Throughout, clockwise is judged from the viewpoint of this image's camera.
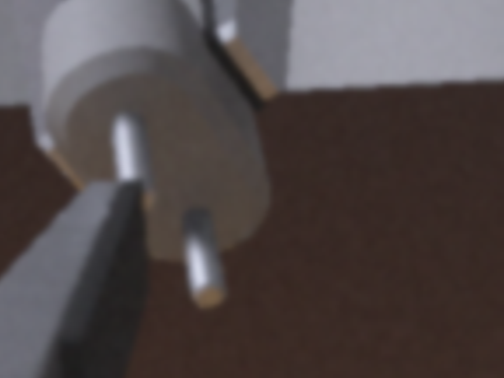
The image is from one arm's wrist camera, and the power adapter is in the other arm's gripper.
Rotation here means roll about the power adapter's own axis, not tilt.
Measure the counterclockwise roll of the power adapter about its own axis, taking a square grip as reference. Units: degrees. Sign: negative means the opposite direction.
-6

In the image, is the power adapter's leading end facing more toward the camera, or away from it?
Toward
